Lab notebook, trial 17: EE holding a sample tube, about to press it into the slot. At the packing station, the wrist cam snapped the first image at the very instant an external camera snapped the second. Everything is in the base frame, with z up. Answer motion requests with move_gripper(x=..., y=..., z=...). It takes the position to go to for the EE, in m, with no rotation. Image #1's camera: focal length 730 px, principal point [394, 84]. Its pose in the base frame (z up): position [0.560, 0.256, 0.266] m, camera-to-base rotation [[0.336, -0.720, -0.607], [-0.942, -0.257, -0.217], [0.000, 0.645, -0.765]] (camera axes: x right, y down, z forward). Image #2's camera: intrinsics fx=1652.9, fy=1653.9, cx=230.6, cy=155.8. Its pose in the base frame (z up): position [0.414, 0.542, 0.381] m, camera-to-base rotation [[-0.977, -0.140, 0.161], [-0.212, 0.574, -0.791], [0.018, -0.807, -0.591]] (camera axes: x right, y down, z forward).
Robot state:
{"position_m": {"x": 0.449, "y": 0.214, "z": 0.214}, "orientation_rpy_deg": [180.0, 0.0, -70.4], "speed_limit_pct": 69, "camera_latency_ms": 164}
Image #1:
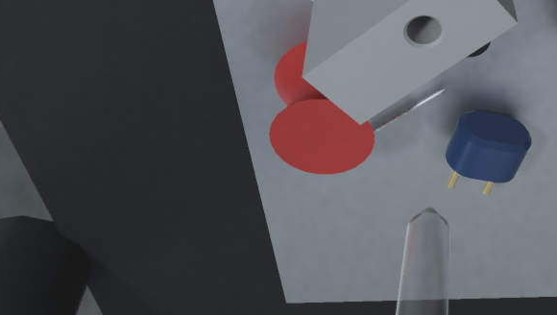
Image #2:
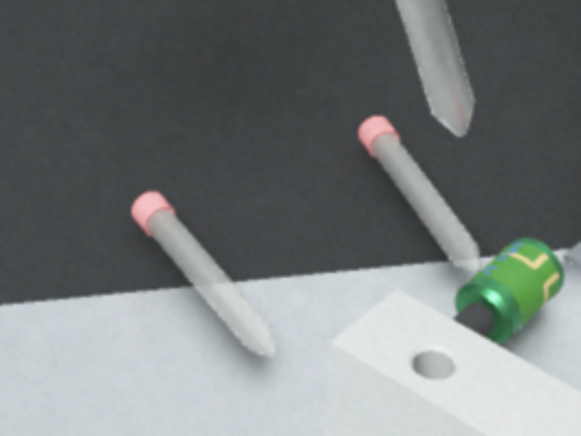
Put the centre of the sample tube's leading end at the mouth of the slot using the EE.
move_gripper(x=0.449, y=0.213, z=0.134)
